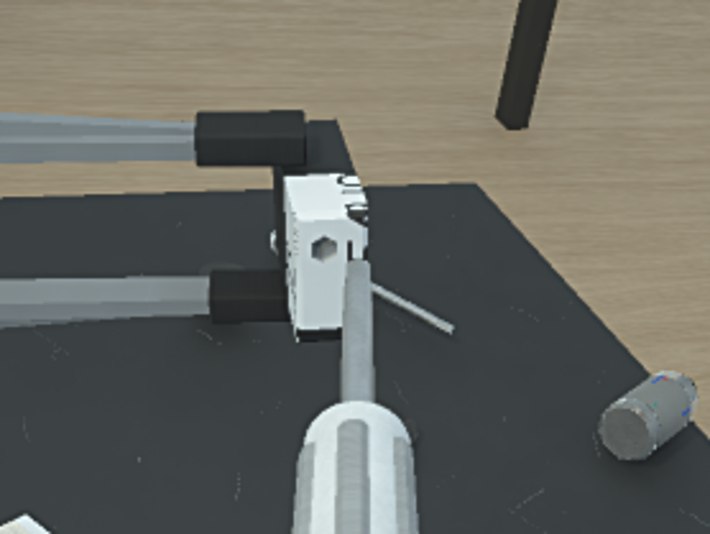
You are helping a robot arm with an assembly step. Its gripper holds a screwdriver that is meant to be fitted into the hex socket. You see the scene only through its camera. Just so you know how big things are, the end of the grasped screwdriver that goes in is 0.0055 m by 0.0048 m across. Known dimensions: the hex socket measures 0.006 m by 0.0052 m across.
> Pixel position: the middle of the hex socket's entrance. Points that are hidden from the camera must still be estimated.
(324, 249)
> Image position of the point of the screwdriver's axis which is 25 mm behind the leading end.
(357, 323)
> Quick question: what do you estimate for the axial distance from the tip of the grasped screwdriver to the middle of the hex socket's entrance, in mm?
11.2 mm
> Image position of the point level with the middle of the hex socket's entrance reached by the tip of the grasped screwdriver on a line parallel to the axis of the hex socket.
(349, 243)
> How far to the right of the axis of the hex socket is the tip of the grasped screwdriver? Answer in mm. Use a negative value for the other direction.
5.2
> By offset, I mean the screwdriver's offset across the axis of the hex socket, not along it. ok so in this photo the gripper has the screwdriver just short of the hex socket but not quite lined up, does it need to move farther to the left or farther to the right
farther to the left
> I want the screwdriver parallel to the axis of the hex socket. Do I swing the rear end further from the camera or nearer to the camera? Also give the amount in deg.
Further, 8°
